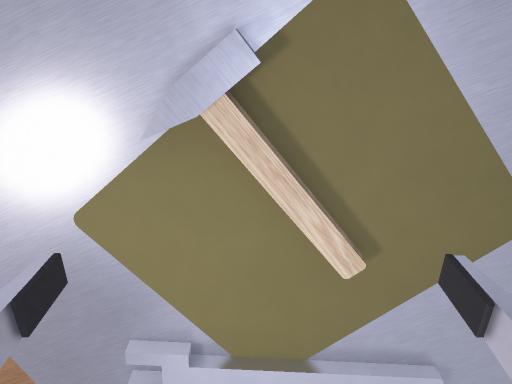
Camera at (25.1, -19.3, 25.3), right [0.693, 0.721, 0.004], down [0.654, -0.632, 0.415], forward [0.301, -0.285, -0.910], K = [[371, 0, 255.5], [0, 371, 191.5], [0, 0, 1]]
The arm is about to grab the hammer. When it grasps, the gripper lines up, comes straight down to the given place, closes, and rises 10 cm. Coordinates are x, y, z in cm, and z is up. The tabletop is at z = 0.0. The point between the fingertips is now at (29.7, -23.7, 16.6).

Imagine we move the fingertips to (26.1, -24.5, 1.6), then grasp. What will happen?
It's held firmly, and lifts cleanly.
